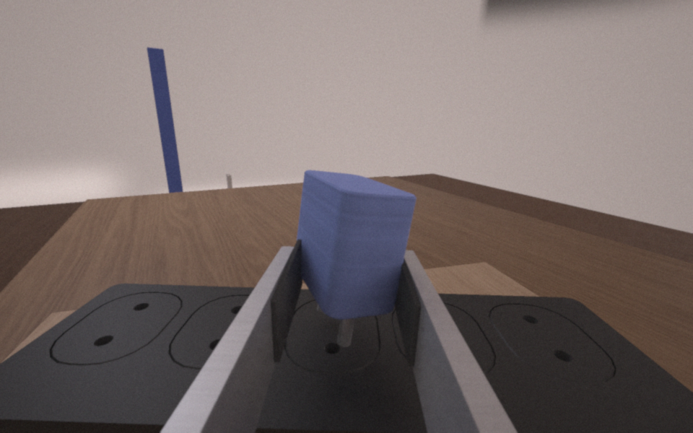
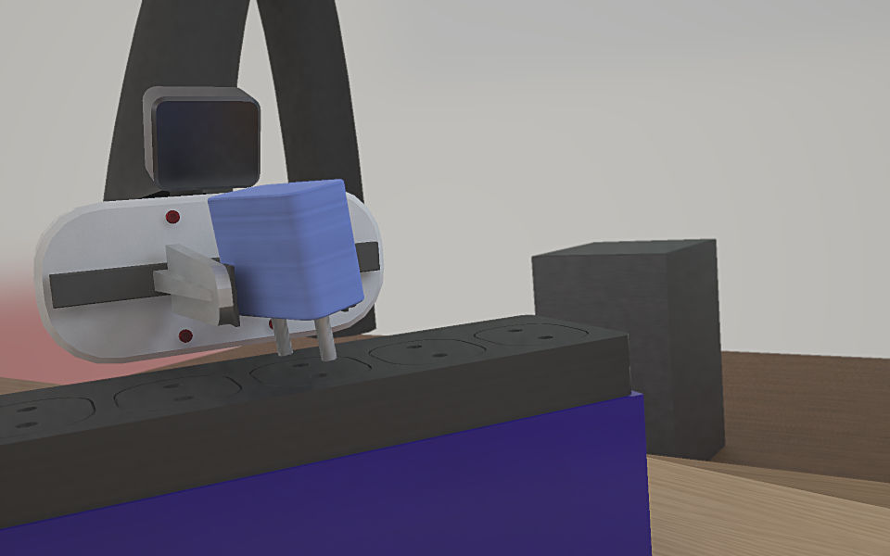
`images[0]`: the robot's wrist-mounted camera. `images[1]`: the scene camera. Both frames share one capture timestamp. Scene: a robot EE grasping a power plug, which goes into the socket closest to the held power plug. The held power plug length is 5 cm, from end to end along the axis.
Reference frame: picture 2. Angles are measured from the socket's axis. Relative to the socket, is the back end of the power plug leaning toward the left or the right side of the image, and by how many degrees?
Toward the left side, 5 degrees

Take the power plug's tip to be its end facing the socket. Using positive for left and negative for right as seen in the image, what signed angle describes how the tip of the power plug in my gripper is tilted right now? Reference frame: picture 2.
-5°

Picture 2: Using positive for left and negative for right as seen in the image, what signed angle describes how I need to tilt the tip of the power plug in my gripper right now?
5°

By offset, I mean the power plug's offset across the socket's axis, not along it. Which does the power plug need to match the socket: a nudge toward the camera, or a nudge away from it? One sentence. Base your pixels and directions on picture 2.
It needs a nudge toward the camera.

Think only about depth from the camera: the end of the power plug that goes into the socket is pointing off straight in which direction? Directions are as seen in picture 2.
Away from the camera

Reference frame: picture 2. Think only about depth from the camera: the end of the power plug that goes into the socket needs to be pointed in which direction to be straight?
Toward the camera
